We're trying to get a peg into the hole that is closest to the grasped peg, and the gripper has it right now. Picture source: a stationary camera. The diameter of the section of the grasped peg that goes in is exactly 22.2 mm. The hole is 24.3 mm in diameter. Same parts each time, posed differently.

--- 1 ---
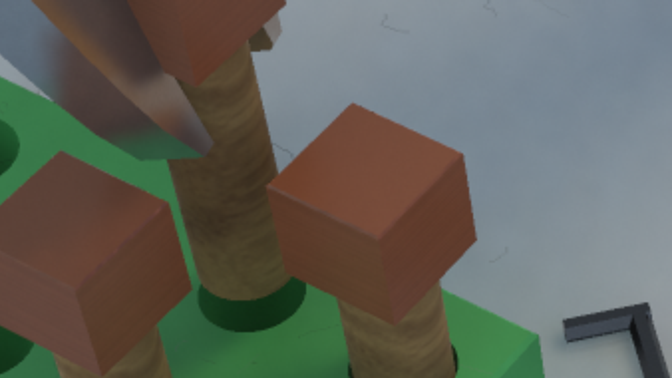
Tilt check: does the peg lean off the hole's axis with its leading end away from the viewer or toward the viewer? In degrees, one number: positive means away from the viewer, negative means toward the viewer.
0
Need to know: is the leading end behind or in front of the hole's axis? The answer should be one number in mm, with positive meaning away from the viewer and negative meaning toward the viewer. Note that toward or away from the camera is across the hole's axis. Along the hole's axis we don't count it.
0.8
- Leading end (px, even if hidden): (248, 269)
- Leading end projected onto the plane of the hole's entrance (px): (253, 289)

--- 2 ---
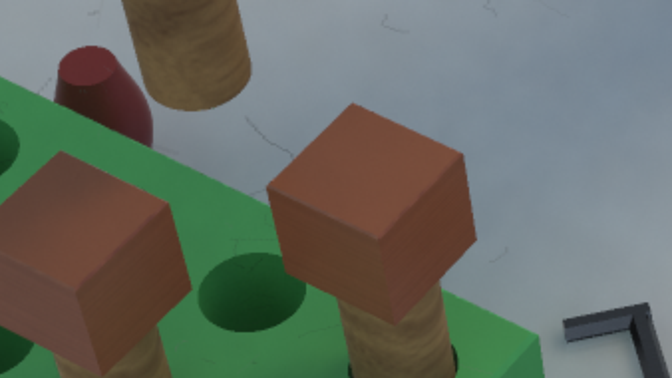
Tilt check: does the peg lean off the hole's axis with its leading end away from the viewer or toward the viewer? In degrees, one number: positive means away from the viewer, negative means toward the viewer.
0
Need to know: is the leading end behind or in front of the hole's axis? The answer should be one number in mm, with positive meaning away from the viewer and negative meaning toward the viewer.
0.0
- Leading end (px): (199, 80)
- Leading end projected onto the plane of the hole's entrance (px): (252, 292)

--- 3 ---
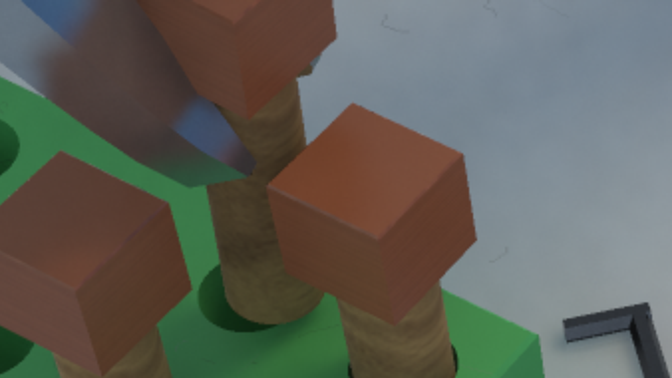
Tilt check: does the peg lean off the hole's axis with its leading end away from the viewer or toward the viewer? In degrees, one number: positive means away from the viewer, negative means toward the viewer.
2
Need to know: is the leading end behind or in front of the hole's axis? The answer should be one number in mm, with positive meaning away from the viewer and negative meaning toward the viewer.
-3.8
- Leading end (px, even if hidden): (276, 292)
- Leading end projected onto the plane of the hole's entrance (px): (278, 298)

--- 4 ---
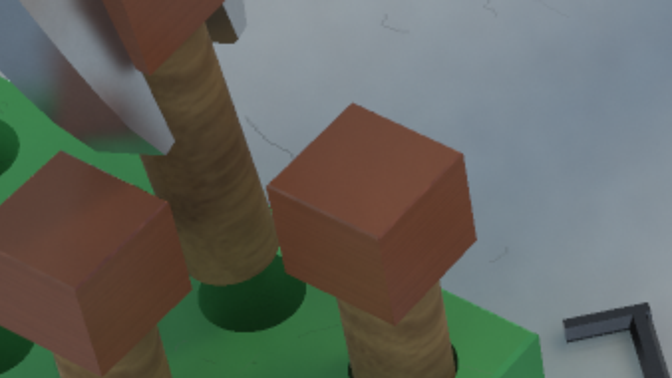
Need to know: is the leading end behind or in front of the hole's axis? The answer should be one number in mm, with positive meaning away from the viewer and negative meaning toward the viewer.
3.8
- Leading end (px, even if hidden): (232, 253)
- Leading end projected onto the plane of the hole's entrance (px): (239, 282)

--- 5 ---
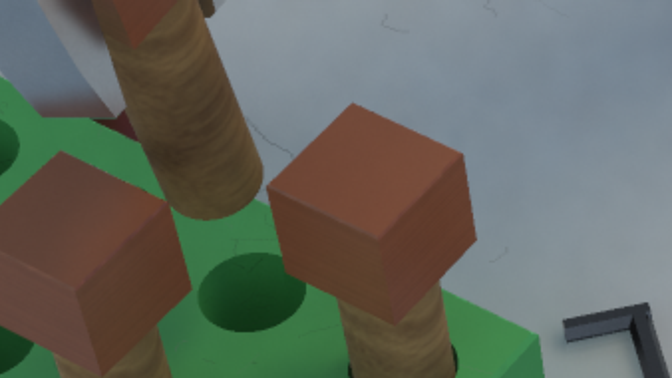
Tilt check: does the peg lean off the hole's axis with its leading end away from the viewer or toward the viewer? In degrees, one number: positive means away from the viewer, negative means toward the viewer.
9
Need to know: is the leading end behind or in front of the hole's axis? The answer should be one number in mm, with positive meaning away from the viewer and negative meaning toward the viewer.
6.6
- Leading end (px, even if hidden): (215, 182)
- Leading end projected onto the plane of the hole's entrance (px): (237, 273)

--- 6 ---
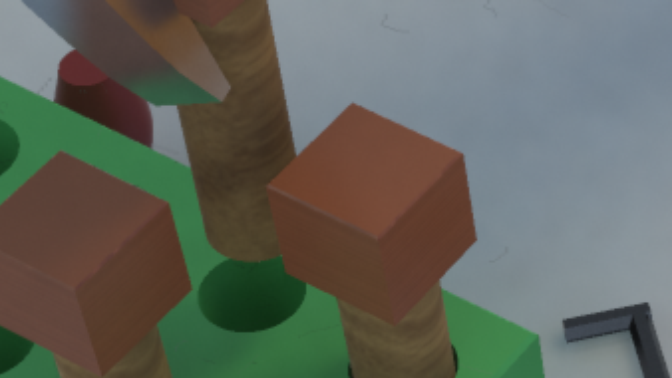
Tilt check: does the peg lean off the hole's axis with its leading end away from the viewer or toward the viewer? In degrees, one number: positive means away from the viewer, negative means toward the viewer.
-2
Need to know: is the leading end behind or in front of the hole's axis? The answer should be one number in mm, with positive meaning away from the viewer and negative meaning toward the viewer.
-3.4
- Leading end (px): (258, 232)
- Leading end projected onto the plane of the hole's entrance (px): (274, 298)

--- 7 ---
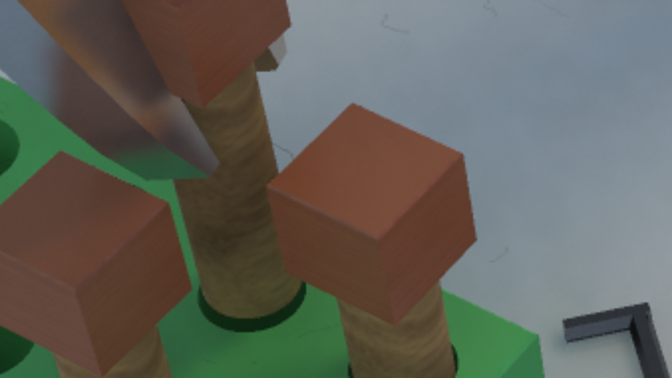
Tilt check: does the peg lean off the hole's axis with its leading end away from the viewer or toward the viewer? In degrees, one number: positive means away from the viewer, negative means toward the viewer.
0
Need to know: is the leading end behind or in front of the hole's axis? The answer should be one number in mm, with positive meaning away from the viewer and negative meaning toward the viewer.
0.9
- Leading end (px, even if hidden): (253, 287)
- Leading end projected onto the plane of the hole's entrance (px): (253, 288)

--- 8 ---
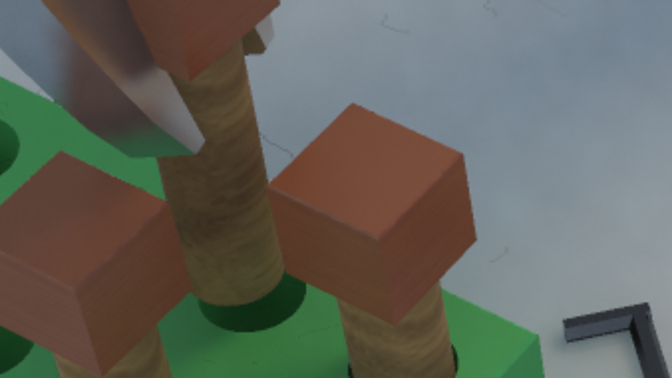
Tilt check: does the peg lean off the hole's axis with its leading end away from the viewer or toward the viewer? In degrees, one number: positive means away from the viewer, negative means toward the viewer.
-2
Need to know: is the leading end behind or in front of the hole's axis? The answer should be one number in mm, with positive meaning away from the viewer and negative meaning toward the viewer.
1.8
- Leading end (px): (235, 276)
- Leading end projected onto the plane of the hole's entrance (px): (238, 289)
